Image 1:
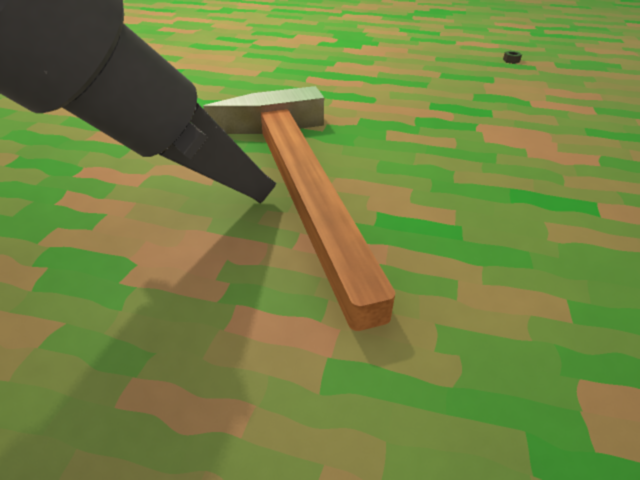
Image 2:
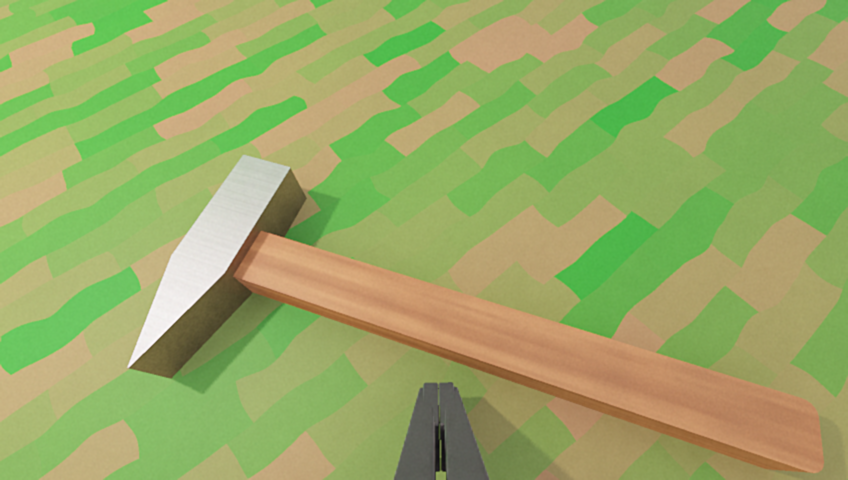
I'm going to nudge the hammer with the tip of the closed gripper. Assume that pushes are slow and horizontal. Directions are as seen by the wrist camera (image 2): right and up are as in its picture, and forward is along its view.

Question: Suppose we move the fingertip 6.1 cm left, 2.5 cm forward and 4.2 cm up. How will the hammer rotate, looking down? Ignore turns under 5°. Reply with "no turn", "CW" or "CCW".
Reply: CCW

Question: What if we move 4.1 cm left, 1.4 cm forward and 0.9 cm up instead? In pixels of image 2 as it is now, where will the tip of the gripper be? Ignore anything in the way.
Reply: (349, 372)
